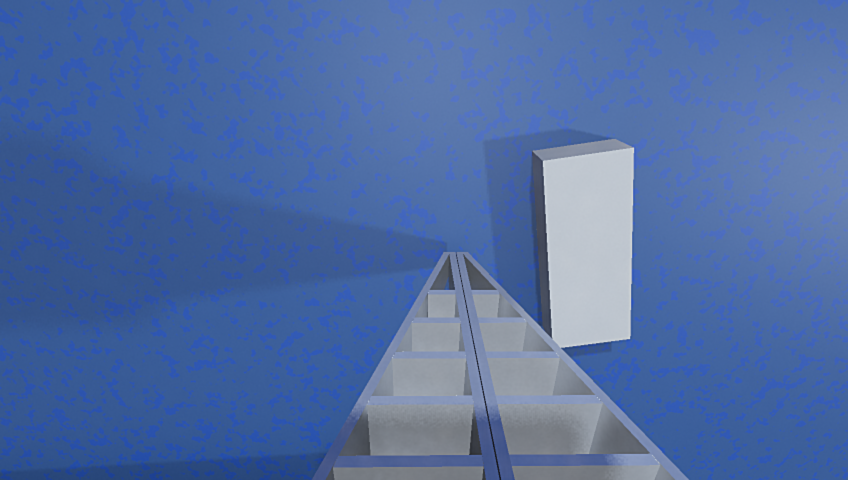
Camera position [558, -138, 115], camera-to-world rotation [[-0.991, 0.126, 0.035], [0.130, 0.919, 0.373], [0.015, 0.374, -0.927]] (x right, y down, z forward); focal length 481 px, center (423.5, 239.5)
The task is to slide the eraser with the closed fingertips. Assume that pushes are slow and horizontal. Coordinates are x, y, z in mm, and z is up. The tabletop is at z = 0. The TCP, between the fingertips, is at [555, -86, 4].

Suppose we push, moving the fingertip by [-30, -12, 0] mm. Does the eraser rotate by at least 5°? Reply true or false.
true

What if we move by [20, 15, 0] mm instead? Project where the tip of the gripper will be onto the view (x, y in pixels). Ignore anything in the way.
[385, 321]
